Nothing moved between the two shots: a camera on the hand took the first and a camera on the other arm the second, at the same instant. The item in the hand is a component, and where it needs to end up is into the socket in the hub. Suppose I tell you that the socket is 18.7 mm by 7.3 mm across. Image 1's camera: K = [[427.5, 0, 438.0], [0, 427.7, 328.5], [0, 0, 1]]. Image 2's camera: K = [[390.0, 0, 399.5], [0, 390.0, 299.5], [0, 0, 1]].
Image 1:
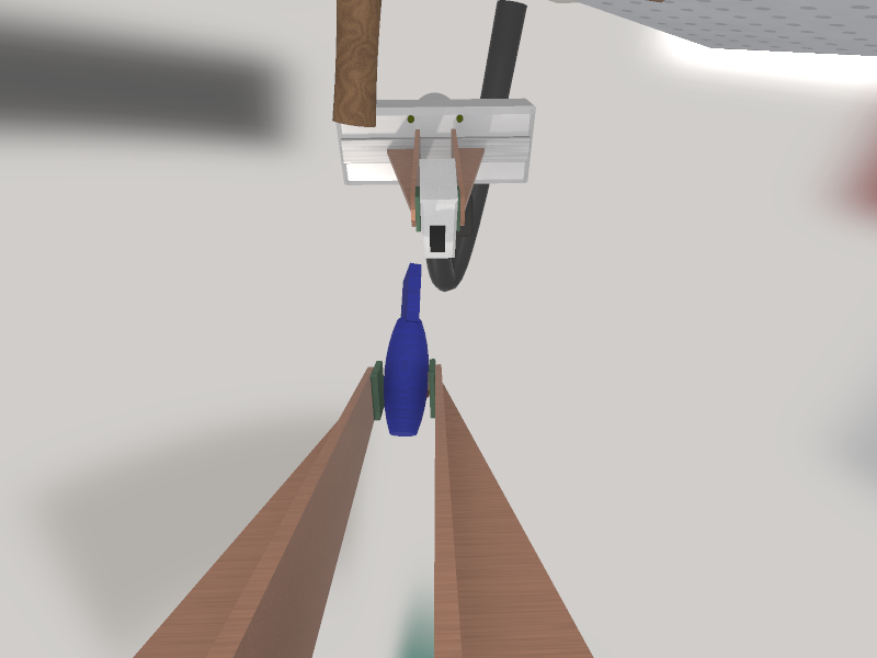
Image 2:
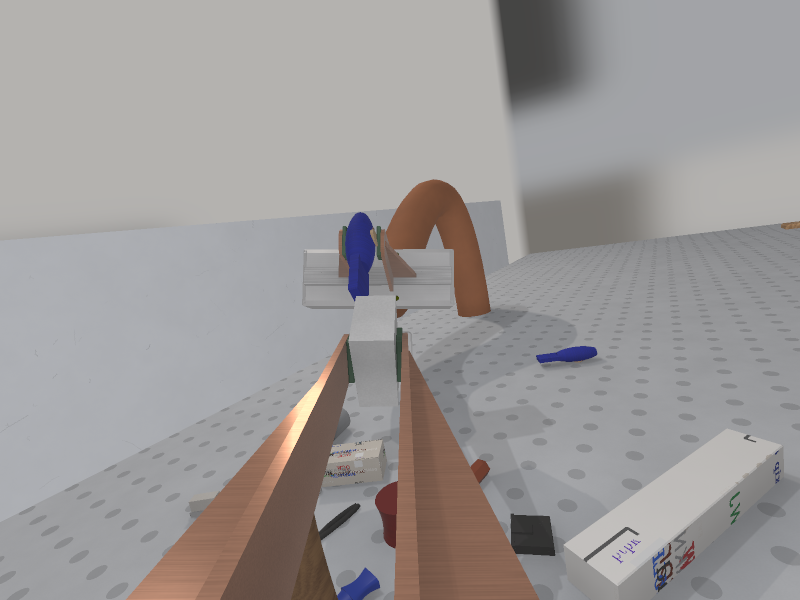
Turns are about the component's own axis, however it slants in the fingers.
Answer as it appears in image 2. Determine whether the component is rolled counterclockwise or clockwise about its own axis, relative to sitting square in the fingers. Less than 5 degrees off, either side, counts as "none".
counterclockwise
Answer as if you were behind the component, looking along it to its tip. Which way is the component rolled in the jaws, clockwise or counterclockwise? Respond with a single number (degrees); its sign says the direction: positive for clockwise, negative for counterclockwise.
15
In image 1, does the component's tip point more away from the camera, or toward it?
away
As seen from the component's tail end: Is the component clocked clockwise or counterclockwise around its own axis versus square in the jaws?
clockwise
